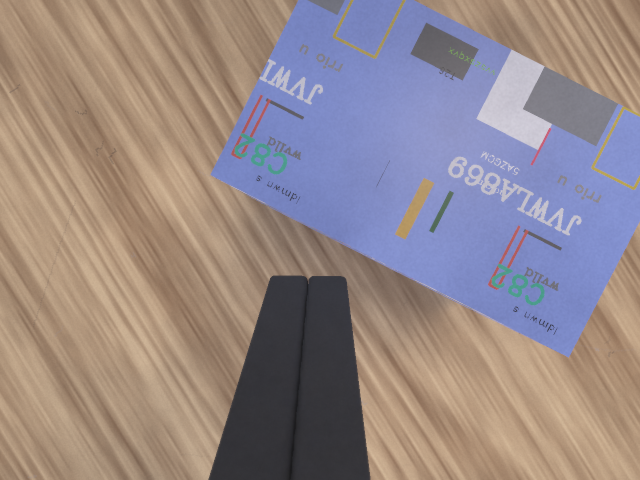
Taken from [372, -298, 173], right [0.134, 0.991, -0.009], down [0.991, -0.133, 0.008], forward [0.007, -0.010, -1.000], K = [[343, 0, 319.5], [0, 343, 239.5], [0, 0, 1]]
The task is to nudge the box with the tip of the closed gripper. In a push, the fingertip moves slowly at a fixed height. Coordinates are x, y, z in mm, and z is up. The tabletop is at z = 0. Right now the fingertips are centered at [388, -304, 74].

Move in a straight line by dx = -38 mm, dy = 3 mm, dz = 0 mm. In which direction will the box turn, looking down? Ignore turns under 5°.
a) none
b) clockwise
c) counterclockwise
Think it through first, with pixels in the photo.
The push goes from [308, 293] to [302, 161].
In the photo, it goes mostly up.
The center of mass is at [408, 180]. Projected to the push's height, it's at [438, 160].
The push's line passes left of the center of mass.
Pushing up, left of the center of mass, turns it clockwise.
Answer: b

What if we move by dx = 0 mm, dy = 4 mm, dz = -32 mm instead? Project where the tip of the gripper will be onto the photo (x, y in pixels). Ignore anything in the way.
[323, 277]

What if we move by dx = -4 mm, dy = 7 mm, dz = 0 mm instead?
[330, 276]

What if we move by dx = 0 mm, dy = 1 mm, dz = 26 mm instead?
[309, 312]

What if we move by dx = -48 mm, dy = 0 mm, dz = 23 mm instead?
[275, 94]

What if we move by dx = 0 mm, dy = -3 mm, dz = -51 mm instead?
[306, 275]

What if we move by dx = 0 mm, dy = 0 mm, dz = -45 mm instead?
[313, 275]

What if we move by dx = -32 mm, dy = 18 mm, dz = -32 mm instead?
[348, 190]

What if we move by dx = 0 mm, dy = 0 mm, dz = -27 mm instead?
[311, 280]
